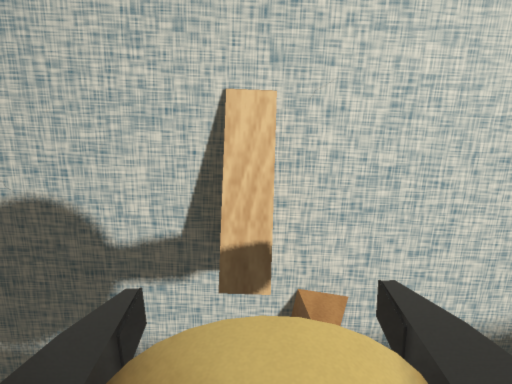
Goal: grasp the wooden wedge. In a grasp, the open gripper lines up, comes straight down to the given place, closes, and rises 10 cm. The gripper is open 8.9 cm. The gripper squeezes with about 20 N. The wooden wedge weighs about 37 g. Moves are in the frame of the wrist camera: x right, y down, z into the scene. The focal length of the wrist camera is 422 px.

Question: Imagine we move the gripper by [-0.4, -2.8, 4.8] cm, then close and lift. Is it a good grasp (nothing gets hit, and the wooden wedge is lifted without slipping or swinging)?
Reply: No

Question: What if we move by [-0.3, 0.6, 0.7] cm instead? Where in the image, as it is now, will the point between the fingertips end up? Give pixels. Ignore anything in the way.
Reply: [252, 311]

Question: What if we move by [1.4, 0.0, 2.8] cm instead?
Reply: [290, 286]
